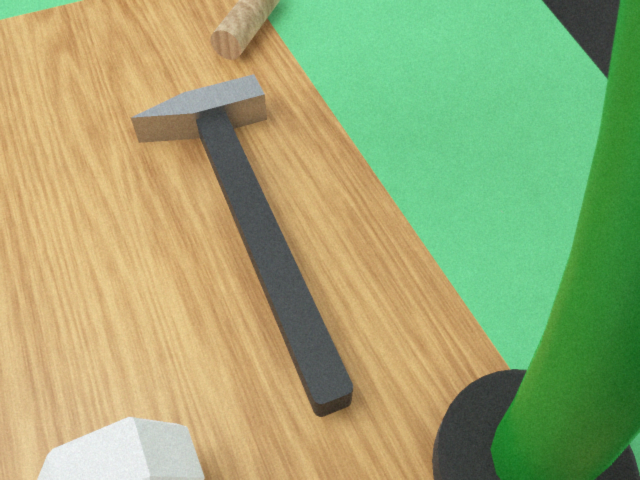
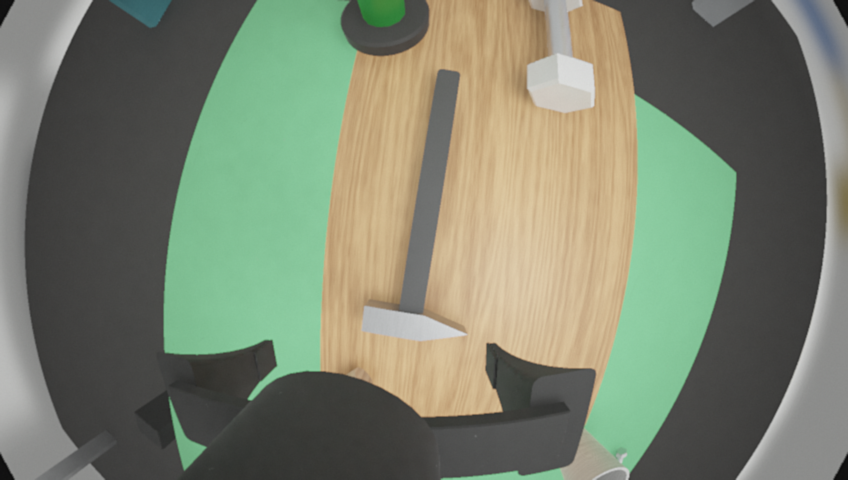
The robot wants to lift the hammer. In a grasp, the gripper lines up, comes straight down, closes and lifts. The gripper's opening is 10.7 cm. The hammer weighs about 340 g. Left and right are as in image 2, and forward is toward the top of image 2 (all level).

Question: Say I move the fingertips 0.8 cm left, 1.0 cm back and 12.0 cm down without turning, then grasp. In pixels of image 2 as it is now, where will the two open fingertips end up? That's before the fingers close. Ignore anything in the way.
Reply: [330, 308] and [449, 308]

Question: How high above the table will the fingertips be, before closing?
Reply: 0.9 cm

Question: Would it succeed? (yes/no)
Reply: yes
